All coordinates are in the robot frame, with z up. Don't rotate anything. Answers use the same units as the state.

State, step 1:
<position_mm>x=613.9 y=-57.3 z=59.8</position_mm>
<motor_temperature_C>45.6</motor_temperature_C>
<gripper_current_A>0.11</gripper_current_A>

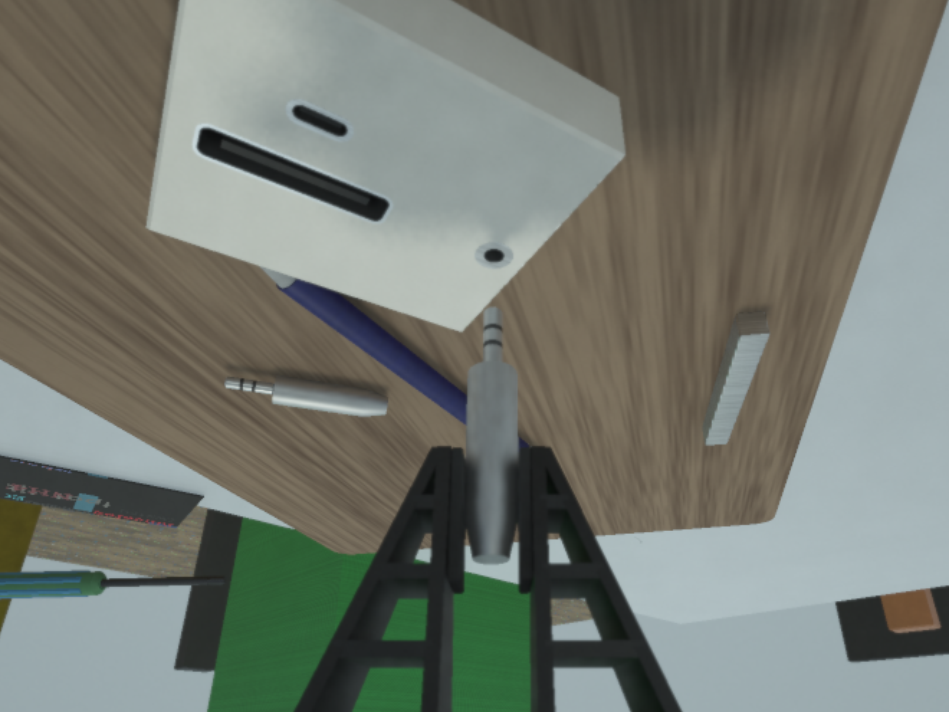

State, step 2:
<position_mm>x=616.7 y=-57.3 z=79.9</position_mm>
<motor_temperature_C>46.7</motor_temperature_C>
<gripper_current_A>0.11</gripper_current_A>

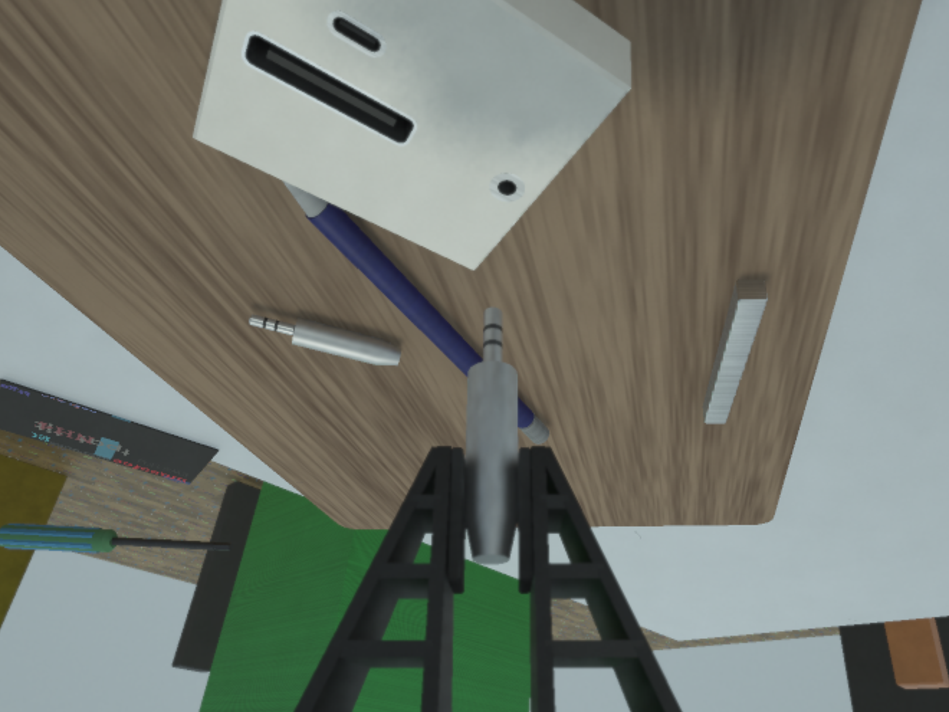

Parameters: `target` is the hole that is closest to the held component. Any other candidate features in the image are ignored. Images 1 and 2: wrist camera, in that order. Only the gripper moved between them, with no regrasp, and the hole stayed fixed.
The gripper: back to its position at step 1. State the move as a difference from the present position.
x=-2.8 y=0.0 z=-20.1
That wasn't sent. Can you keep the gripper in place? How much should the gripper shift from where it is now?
x=0.0 y=0.0 z=0.0
